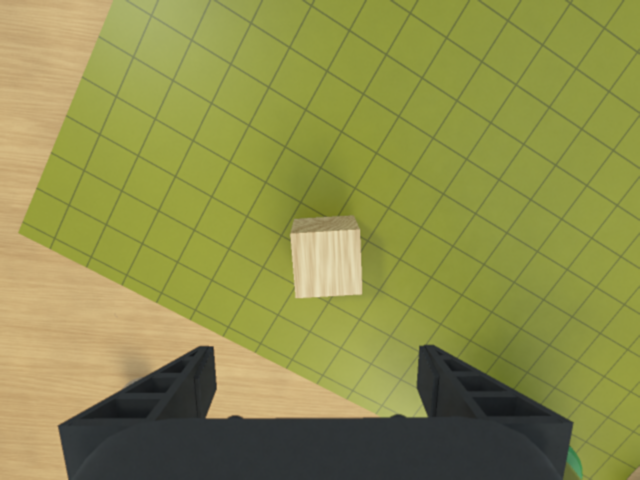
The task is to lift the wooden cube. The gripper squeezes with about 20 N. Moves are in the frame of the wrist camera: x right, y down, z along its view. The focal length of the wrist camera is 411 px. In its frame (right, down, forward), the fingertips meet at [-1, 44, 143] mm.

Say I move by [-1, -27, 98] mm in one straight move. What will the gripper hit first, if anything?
Nothing
